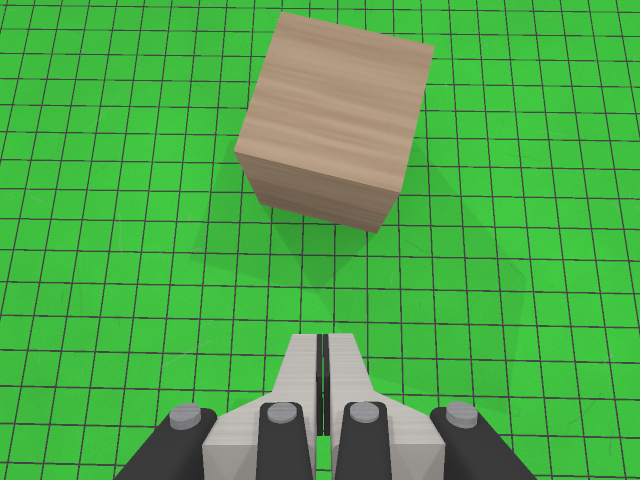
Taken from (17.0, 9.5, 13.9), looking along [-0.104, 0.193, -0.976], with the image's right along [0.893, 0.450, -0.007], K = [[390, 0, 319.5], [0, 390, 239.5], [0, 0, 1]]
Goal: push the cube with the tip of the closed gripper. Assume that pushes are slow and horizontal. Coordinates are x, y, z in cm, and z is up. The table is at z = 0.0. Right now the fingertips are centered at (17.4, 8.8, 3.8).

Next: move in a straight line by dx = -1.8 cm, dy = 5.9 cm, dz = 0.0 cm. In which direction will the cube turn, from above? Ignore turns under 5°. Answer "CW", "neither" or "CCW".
CCW

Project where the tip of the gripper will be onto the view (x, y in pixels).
(360, 135)

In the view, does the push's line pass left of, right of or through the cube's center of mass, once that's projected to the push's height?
Right of it

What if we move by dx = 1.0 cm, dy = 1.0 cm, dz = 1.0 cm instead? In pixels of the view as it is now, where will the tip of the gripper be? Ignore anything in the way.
(380, 342)

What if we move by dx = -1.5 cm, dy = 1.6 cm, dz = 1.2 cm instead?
(293, 269)

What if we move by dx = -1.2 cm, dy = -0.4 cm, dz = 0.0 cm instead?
(272, 353)

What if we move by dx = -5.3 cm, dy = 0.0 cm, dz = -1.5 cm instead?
(164, 272)
